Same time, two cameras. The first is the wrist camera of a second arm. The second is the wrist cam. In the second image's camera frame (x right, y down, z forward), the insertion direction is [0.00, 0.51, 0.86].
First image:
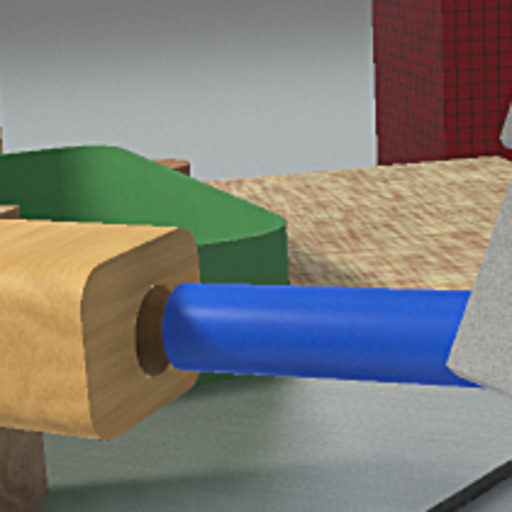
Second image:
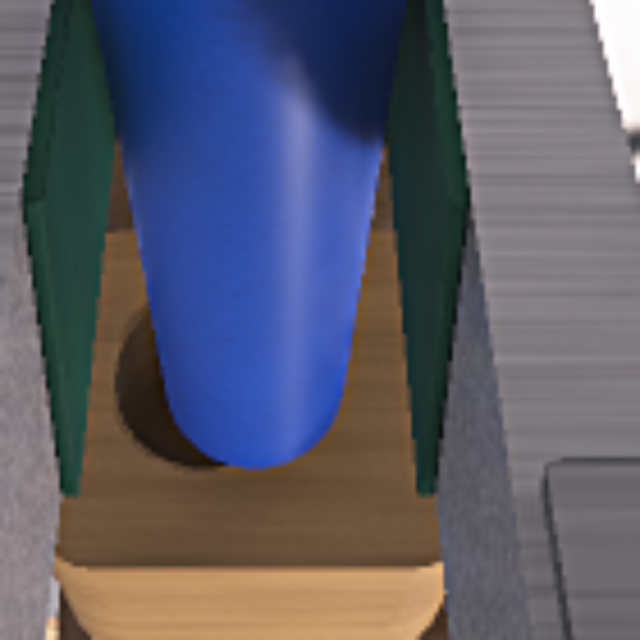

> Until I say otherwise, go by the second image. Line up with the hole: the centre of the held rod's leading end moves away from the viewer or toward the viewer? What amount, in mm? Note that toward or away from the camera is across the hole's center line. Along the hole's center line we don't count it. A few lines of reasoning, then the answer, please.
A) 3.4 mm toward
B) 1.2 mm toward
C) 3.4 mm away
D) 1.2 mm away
The second image: leading end at (254, 378), hole at (204, 375)
The first image: leading end at (184, 326), hole at (160, 331)
Let g be the gap along the axis, d the offset away from the second image's camera, and s the offset to the right in the second image
s ≈ 4.9 mm
In the second image it looks -0.7 mm out along the axis: 0.32 g + 0.95 d - 0.04 s = -0.7
In the first image it looks 4.6 mm out along the axis: 0.87 g + 0.19 d - 0.45 s = 4.6
Solving: g = 8.6 mm, d = -3.4 mm
=> C
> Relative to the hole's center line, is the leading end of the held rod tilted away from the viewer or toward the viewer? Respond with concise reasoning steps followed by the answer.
Leading end at (254, 378)
50 mm back along its center line: (251, 170)
If it were straight, that would be at (251, 144)
The difference has a component of 25.6 px toward the viewer
At about 13.16 px/mm, that's 25.6 / 13.16 = 1.9 mm
Its back end leans asin(1.9 / 50) = 2° that way, so its leading end points away from the viewer
=> Away
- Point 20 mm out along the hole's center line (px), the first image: (249, 339)
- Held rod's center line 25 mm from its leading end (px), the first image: (301, 331)
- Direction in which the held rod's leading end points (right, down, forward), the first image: [-0.89, -0.03, 0.46]
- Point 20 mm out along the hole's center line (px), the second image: (198, 304)
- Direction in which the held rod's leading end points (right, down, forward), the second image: [0.00, 0.48, 0.88]
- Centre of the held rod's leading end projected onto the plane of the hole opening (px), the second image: (254, 405)
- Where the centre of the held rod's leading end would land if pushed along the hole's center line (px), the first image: (146, 323)
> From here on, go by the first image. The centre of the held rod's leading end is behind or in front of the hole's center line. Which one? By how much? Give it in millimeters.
5.8 mm in front
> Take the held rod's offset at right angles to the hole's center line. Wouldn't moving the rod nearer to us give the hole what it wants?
No
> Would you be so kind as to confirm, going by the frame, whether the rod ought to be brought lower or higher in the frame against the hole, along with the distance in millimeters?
Lower, 1.3 mm
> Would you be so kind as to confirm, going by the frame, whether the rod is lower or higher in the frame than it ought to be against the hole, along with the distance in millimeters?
Higher, 1.3 mm
